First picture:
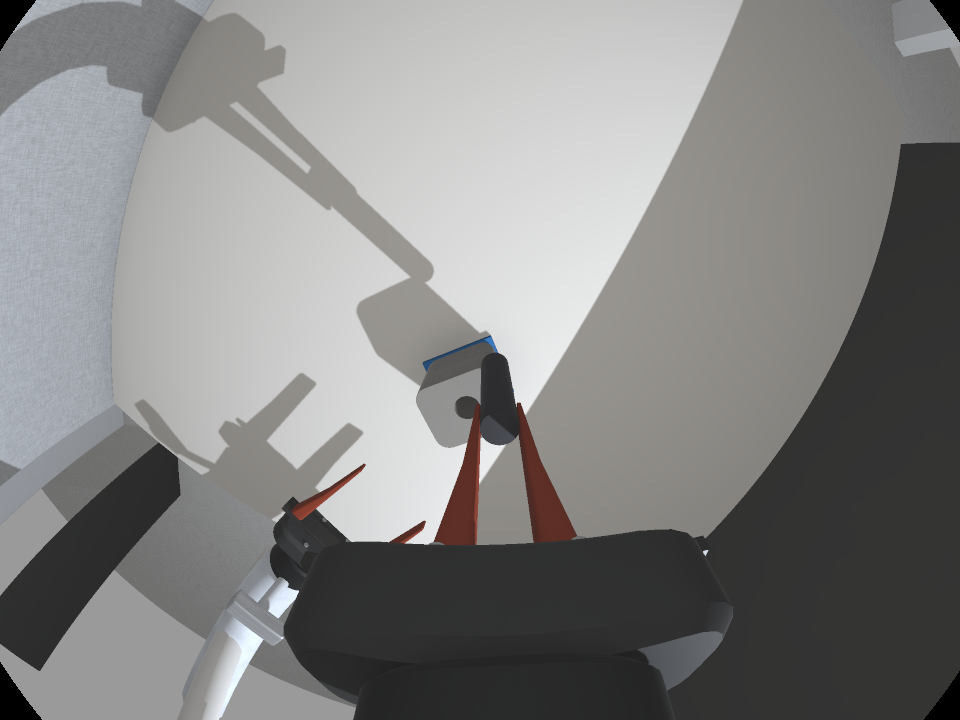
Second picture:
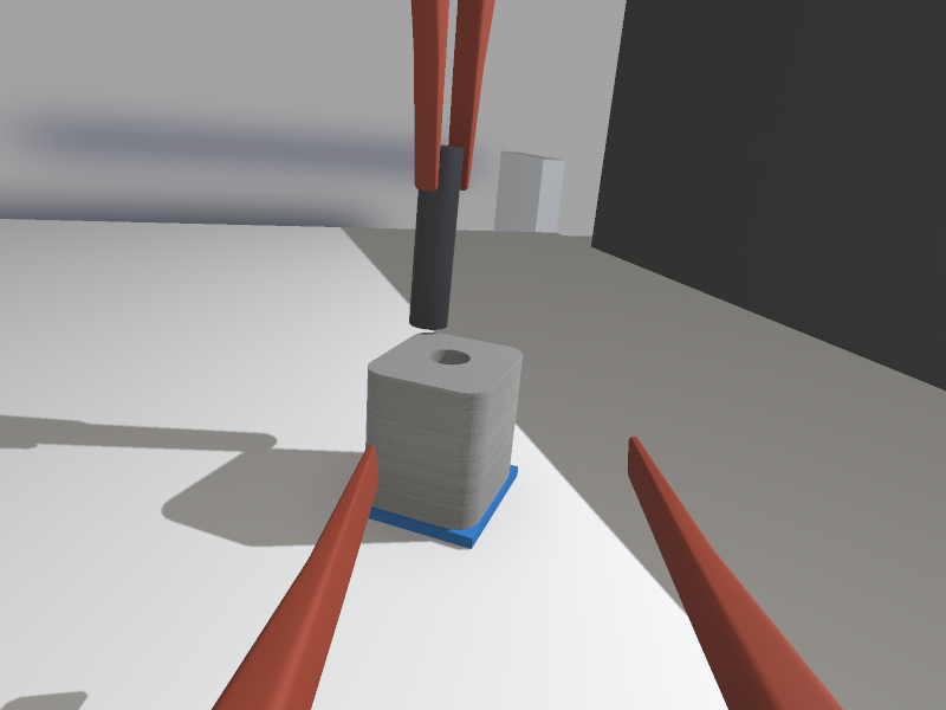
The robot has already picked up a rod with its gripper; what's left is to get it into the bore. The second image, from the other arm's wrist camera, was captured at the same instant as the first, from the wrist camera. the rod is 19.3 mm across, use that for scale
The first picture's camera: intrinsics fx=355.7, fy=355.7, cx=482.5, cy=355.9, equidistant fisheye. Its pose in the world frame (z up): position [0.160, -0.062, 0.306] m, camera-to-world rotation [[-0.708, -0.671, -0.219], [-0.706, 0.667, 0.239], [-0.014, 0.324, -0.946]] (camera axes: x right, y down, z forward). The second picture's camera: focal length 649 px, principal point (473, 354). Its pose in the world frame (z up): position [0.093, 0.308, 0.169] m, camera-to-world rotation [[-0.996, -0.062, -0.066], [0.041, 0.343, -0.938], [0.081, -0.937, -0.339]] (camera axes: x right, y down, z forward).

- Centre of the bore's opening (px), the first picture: (467, 407)
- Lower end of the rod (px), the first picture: (494, 365)
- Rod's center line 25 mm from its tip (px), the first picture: (495, 379)
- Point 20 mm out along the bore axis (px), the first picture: (465, 420)
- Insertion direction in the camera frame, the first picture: [0.01, -0.32, 0.95]
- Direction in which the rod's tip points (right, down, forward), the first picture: [0.00, -0.34, 0.94]
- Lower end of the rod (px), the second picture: (428, 323)
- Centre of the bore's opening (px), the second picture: (448, 356)
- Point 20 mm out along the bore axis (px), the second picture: (452, 314)
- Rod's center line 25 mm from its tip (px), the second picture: (432, 275)
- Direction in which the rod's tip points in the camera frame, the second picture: [-0.10, 0.94, 0.34]
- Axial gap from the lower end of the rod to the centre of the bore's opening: 2.6 mm
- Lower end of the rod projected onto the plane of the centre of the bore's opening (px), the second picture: (427, 328)
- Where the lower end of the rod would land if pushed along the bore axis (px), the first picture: (494, 364)
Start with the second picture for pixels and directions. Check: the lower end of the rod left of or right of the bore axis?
Left
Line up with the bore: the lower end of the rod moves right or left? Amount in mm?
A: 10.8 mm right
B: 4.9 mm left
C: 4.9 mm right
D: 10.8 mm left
A
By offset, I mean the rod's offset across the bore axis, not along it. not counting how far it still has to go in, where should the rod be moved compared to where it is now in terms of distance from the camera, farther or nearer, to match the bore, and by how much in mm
nearer, 38.8 mm
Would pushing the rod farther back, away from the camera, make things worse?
Yes
